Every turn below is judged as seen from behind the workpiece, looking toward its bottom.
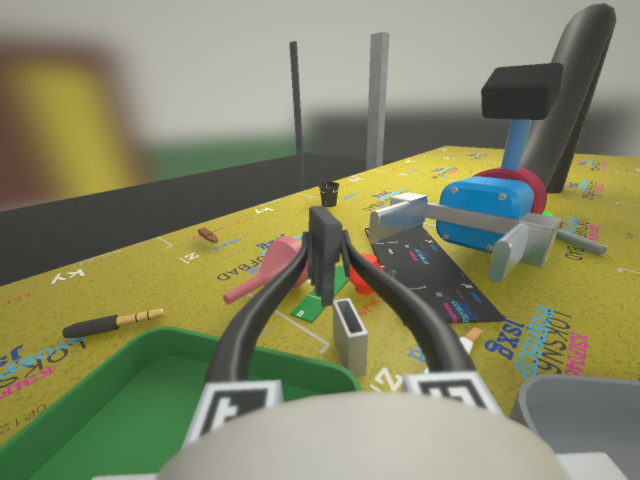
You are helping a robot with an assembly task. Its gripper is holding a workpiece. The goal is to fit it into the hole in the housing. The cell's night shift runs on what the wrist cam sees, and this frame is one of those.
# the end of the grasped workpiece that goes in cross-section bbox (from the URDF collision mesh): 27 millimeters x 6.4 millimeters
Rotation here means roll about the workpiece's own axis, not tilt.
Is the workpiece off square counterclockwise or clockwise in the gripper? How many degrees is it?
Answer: 16° counterclockwise
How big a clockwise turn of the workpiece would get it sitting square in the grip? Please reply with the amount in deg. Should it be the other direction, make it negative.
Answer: 16
